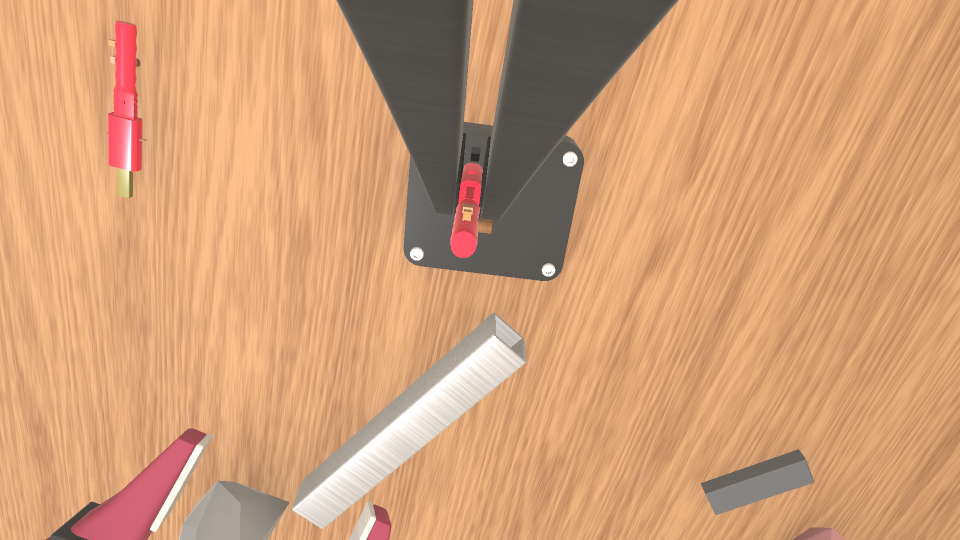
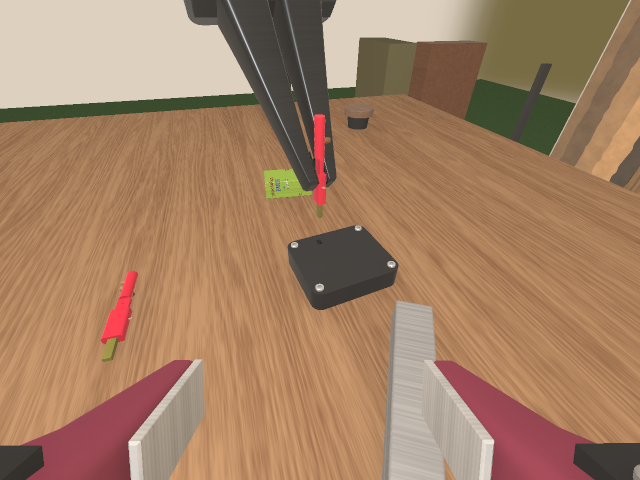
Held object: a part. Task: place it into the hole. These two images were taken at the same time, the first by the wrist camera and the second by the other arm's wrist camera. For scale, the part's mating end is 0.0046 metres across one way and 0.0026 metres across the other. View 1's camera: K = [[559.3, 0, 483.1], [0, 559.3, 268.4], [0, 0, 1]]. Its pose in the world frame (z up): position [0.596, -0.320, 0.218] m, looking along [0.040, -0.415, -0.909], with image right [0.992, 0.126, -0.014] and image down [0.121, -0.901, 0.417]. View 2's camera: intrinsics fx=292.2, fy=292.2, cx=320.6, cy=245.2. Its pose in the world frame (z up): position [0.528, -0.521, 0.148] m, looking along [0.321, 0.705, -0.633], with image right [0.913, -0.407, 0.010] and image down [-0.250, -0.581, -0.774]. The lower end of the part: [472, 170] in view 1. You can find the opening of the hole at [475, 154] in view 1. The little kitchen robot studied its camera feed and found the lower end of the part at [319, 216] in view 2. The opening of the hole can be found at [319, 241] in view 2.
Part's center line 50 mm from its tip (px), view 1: [466, 222]
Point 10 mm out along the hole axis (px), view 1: [474, 161]
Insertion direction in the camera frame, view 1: [0.01, -0.42, 0.91]
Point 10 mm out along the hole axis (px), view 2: [319, 230]
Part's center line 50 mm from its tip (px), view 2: [319, 143]
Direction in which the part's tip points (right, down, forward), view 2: [-0.01, 0.78, 0.63]
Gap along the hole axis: 22.7 mm
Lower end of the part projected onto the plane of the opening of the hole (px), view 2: [319, 242]
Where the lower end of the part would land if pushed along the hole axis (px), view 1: [474, 154]
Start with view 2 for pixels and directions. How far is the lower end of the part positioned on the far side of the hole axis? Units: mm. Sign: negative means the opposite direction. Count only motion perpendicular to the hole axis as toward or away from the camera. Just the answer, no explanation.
-0.2
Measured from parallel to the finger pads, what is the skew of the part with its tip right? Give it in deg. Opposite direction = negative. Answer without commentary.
0
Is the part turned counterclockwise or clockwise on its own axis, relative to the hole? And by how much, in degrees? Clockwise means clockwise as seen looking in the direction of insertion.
0°
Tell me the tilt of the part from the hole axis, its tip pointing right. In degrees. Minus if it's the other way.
0
